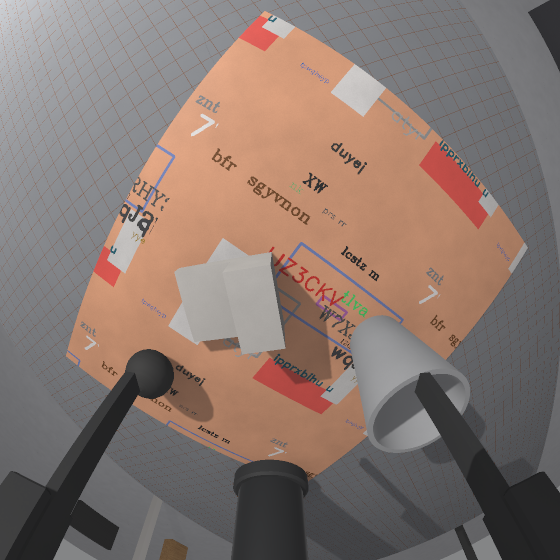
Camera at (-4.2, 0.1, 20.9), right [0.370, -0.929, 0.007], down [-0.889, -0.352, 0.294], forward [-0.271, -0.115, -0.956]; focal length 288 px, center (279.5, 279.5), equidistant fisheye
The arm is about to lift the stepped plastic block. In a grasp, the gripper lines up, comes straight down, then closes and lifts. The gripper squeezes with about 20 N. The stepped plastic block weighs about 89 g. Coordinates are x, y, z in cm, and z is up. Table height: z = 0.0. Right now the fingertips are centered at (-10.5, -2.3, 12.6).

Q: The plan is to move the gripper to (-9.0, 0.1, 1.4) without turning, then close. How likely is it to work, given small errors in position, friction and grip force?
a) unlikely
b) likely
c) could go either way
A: c

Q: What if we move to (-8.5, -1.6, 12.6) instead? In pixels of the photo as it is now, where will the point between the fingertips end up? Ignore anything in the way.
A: (278, 340)

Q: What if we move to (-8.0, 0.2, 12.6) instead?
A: (230, 308)

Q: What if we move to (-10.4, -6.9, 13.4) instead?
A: (386, 427)

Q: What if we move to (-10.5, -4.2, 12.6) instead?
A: (322, 402)
